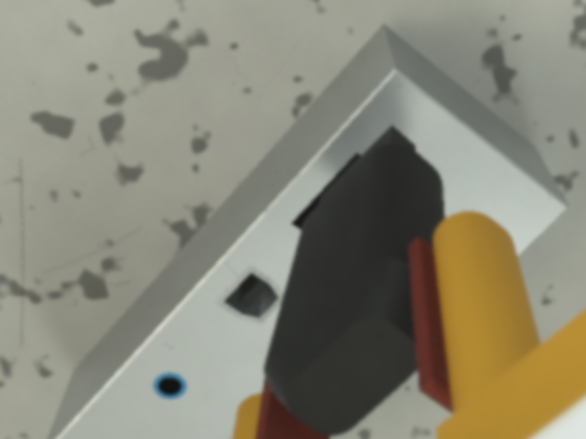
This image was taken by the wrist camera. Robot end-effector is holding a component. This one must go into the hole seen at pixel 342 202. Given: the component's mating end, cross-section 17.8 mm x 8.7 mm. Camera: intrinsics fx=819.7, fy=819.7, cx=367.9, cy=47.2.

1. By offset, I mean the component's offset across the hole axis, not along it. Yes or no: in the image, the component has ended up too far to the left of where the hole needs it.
No

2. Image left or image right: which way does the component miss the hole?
Image right

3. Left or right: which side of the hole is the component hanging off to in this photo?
right

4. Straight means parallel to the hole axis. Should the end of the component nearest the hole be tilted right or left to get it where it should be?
left

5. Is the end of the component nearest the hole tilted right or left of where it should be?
right

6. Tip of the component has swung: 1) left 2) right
2

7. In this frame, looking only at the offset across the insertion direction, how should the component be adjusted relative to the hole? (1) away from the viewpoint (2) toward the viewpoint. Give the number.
1

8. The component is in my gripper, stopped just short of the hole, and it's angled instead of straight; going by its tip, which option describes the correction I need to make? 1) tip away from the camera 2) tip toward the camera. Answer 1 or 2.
2

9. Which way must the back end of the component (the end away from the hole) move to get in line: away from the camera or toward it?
Away from the camera
